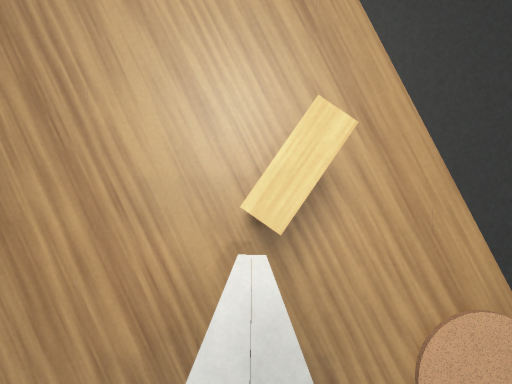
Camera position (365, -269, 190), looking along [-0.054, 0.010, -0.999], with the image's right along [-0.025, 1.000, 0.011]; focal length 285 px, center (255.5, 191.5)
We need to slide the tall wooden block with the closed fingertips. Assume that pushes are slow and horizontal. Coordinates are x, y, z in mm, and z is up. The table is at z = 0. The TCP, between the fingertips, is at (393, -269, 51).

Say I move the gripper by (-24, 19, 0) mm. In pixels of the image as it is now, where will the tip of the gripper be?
(292, 216)

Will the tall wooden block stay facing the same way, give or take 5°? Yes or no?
No

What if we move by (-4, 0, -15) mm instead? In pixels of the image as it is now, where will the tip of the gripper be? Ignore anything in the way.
(252, 252)

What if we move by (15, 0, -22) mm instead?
(251, 284)

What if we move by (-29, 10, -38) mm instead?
(269, 206)

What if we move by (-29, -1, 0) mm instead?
(250, 205)

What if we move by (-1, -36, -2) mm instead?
(177, 261)

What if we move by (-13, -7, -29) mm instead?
(239, 232)
